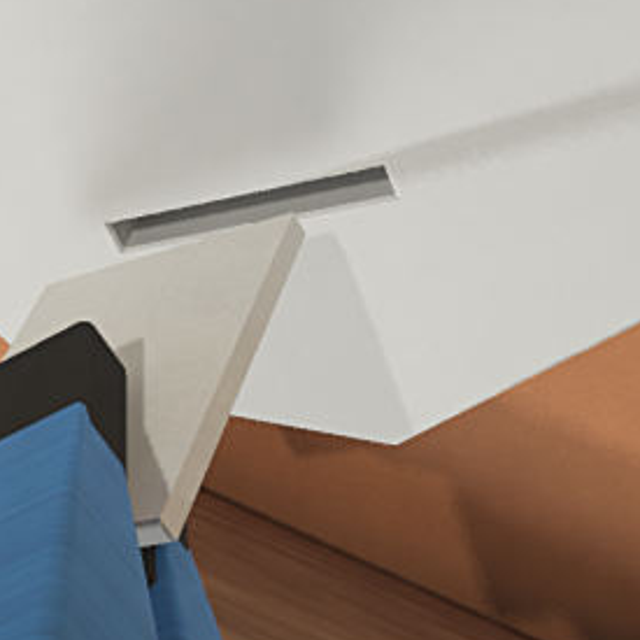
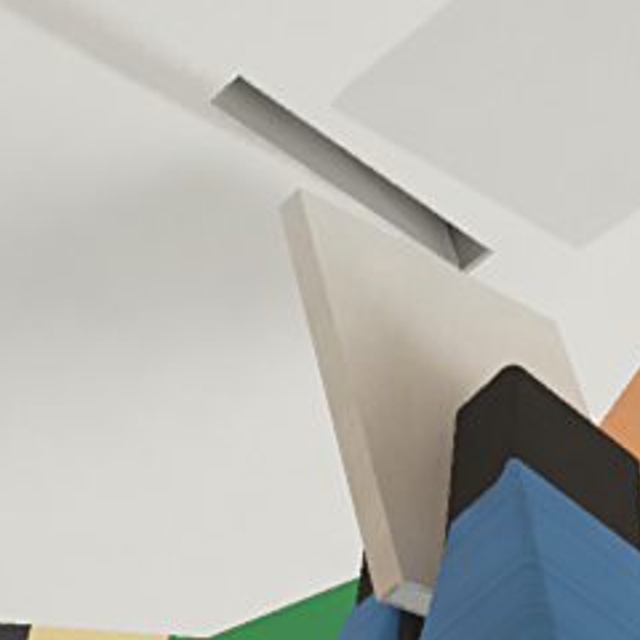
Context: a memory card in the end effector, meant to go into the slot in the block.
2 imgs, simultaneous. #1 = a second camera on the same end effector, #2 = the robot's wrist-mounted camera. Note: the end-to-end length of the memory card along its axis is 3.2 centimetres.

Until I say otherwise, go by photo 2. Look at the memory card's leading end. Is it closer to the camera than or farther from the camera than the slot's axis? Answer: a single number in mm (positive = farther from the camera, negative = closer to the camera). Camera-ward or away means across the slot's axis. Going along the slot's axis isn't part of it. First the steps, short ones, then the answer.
Photo 2: leading end at [425, 266], slot at [358, 183]
Photo 1: leading end at [170, 259], slot at [245, 211]
Let g be the gap along the axis, d the offset away from photo 2's camera, and s the offset to the right in photo 2
s ≈ 2.7 mm
In photo 2 it looks 6.5 mm out along the axis: 0.67 g + 0.74 d - 0.01 s = 6.5
In photo 1 it looks -3.8 mm across the axis (right is positive): -0.98 d + 0.22 s = -3.8
Solving: g = 4.8 mm, d = 4.5 mm
So: +4.5
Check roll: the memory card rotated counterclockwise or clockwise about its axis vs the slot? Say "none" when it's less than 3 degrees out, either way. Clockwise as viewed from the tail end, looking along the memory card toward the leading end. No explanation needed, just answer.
Counterclockwise
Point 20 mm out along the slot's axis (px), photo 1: [167, 377]
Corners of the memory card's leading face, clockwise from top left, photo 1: [46, 283], [293, 210], [306, 232], [60, 302]
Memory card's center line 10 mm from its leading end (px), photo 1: [128, 340]
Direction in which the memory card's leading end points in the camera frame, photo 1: [0.33, -0.68, 0.65]
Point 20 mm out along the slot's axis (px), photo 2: [421, 398]
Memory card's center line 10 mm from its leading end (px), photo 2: [458, 371]
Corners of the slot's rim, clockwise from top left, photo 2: [209, 104], [238, 77], [489, 252], [462, 274]
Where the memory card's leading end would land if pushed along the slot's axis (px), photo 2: [410, 218]
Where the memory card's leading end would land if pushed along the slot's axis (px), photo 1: [188, 222]
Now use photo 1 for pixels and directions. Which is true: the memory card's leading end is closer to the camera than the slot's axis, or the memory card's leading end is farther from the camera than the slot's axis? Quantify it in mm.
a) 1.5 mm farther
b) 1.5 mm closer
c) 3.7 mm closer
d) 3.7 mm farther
d
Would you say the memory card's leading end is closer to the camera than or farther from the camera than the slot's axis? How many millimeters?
Farther, 3.7 mm
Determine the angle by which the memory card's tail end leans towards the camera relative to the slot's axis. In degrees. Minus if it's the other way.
0
